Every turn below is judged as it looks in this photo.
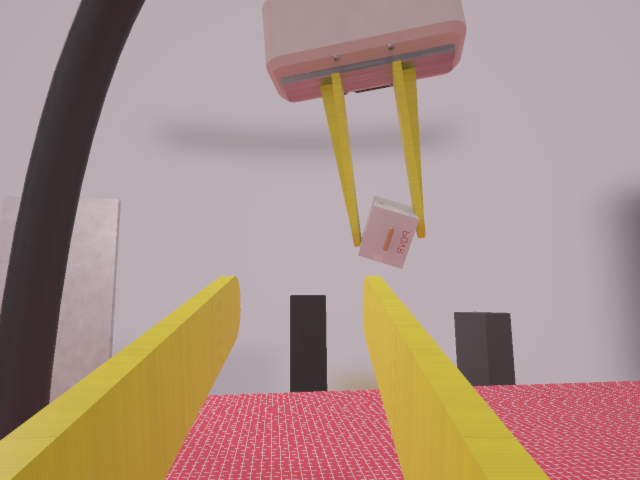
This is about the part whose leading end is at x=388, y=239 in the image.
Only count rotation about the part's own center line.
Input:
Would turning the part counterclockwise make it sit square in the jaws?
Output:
Yes
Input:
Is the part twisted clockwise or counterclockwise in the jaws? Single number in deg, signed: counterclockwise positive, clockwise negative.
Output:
-25
